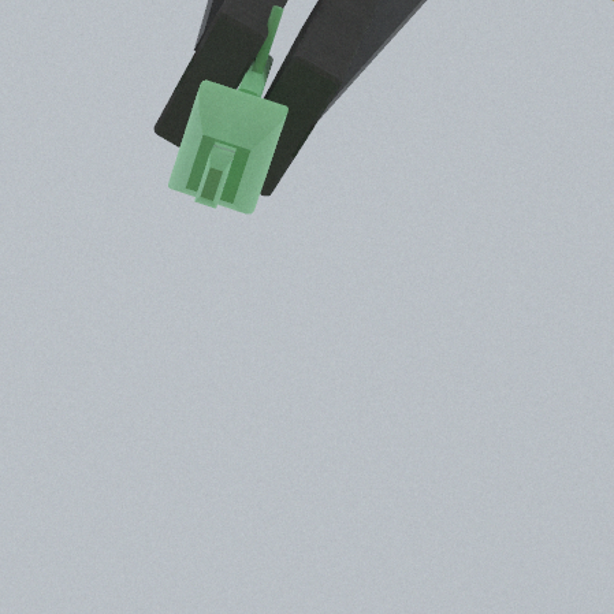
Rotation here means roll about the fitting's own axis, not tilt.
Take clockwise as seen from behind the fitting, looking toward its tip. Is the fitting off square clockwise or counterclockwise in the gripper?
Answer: Clockwise

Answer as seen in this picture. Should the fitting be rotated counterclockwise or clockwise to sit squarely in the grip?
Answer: Clockwise

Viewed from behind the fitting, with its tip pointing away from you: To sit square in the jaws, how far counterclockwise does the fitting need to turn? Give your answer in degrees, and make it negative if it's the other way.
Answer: 12
